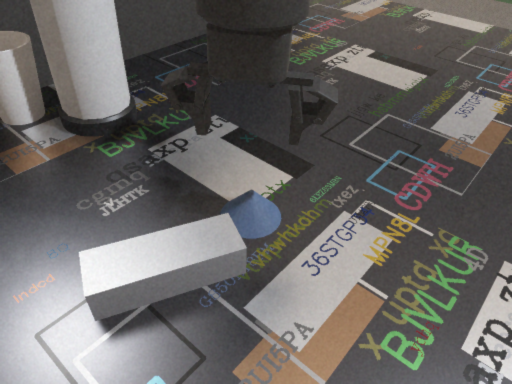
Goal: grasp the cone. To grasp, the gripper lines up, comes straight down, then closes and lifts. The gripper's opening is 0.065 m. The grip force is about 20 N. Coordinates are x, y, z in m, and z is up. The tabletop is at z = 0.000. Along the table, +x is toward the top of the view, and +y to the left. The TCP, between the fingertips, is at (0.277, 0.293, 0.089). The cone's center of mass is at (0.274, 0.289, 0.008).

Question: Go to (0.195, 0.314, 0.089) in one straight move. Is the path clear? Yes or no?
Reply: Yes
